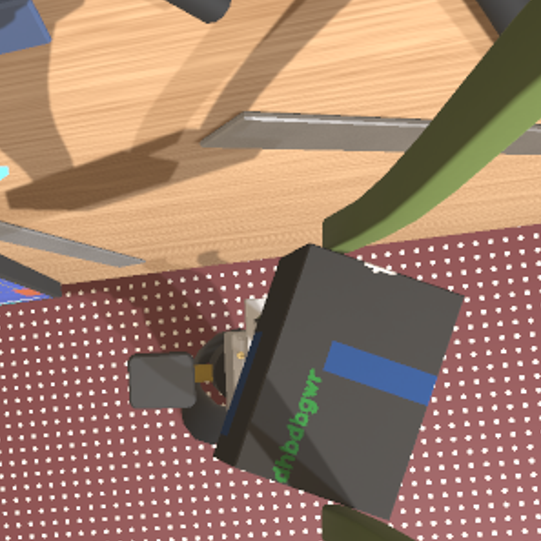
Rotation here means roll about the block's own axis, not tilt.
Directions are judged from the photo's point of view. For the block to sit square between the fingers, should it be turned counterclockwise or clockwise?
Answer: counterclockwise
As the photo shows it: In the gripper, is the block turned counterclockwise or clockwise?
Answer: clockwise
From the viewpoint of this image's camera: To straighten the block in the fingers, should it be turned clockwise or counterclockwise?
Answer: counterclockwise
